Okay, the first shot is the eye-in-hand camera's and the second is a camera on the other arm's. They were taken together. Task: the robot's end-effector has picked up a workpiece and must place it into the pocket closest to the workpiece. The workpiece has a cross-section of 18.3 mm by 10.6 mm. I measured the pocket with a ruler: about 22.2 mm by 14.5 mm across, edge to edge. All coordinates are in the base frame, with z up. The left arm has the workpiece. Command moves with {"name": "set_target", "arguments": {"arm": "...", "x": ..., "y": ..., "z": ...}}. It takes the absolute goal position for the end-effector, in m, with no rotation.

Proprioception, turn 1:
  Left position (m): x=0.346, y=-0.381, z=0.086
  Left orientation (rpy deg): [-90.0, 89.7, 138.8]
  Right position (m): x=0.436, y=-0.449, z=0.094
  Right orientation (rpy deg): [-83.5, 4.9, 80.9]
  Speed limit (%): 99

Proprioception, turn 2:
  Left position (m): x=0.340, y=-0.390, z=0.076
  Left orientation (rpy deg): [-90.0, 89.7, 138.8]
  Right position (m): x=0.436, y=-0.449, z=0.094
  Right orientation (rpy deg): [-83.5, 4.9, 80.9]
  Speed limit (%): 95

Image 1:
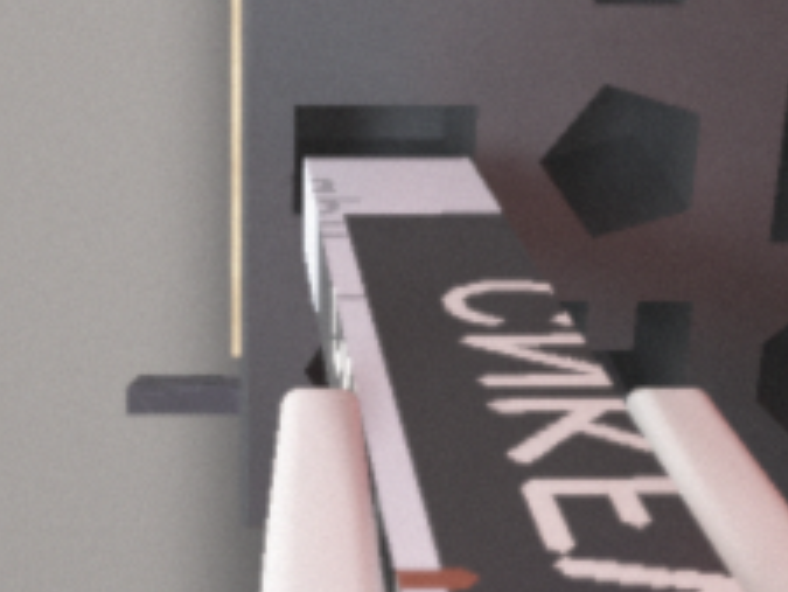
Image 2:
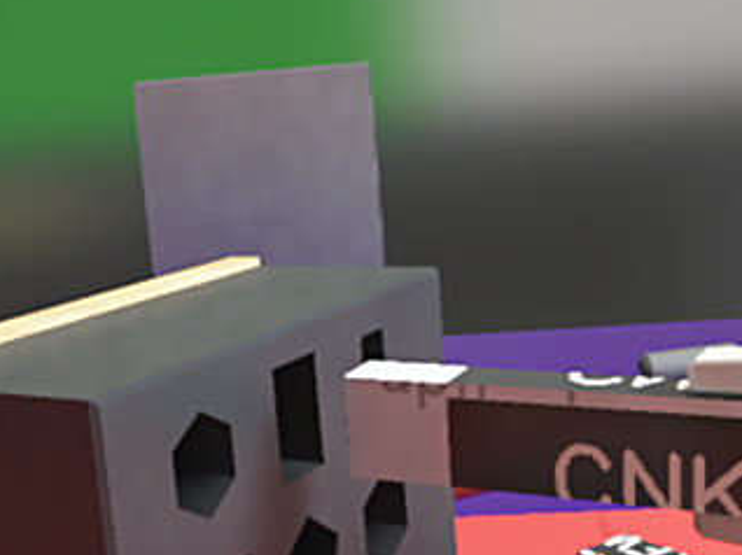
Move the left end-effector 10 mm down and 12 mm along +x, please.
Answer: {"name": "set_target", "arguments": {"arm": "left", "x": 0.352, "y": -0.390, "z": 0.066}}
